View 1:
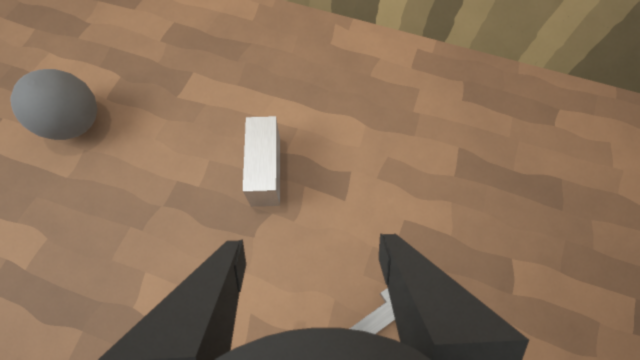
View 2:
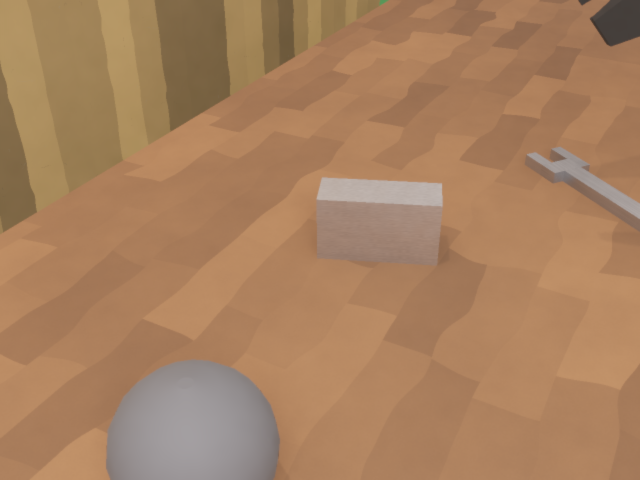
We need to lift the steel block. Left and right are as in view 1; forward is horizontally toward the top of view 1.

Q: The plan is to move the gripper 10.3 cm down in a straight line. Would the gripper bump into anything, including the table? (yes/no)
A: no
